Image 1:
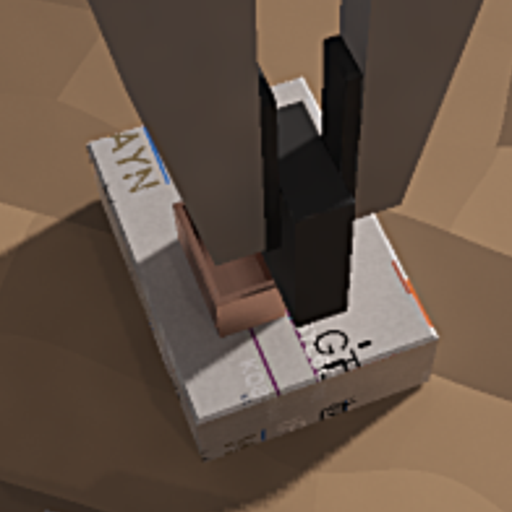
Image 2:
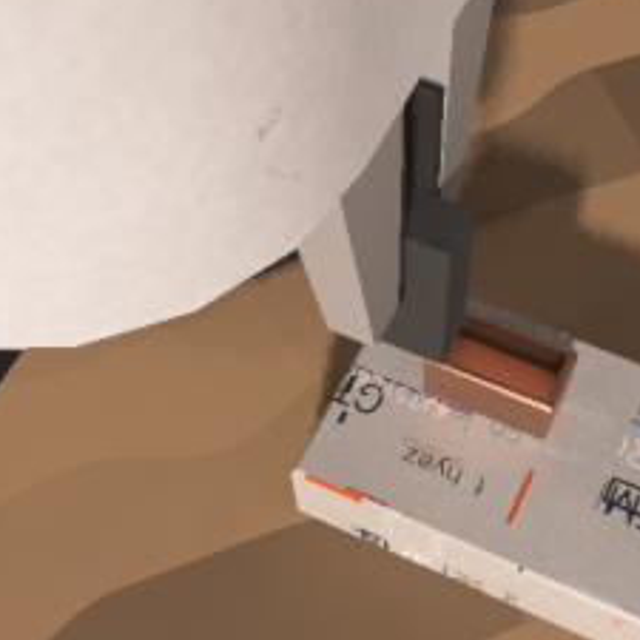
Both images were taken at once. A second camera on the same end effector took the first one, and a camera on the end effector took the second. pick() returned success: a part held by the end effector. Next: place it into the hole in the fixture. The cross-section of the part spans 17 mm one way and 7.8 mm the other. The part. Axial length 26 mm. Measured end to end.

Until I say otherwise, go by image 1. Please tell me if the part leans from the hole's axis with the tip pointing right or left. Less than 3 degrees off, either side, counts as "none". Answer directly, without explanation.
none

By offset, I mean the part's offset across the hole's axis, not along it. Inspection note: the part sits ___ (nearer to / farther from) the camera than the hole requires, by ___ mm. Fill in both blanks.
Nearer to, 11.5 mm
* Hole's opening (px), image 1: [227, 241]
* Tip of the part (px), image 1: [299, 272]
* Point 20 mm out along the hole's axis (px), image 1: [219, 161]
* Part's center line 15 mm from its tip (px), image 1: [299, 211]
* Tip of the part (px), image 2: [398, 322]
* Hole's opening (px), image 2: [502, 355]
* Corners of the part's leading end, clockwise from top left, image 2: [356, 280], [464, 323], [441, 366], [332, 321]
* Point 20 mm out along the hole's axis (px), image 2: [514, 279]
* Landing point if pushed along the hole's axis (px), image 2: [398, 352]
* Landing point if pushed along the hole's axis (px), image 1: [299, 302]
